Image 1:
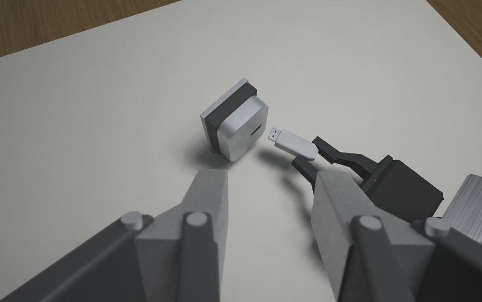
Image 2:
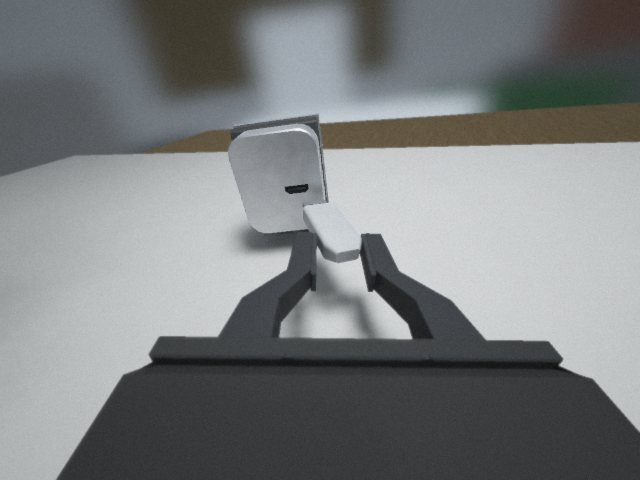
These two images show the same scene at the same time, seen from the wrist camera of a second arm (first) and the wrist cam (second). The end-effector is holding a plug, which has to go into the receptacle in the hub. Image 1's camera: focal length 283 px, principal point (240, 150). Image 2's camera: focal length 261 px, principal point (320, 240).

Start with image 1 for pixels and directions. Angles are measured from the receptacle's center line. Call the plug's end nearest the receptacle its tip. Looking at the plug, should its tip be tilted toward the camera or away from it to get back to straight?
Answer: away
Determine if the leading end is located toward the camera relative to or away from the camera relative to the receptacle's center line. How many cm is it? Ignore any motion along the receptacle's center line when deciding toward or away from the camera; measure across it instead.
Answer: Away, 0.98 cm
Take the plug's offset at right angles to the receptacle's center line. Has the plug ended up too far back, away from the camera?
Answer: Yes
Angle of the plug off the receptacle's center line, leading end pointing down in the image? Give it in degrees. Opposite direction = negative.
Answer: 15
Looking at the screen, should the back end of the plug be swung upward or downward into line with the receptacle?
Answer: downward
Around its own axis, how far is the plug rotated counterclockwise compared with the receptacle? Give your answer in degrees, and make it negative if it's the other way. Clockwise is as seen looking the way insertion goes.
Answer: -8
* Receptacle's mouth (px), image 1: (256, 130)
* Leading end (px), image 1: (270, 133)
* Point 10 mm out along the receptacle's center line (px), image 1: (263, 136)
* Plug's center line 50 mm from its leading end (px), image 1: (315, 155)
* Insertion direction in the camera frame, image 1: [-0.71, -0.64, 0.28]
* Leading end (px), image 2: (313, 204)
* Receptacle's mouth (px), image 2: (296, 189)
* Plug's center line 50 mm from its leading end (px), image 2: (347, 254)
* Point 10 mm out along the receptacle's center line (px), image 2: (295, 195)
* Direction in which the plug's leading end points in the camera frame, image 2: [-0.32, -0.56, 0.77]
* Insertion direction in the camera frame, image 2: [0.00, -0.55, 0.84]
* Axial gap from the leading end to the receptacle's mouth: 1.04 cm
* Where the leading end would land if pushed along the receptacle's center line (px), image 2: (314, 197)
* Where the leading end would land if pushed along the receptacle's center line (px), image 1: (262, 126)
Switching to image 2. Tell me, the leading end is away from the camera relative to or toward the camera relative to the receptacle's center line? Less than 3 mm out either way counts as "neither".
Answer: Away
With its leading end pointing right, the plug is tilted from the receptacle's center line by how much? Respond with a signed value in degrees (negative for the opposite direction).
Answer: -18
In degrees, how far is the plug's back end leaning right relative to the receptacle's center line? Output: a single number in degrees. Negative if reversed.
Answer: 18
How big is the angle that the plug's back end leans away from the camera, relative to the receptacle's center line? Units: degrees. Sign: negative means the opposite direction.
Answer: 0
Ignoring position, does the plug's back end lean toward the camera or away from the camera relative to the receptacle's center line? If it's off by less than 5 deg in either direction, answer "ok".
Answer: ok
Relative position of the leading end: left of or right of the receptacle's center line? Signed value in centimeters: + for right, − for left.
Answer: 1.12
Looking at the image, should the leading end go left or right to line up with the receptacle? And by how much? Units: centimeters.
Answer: Left, 1.12 cm
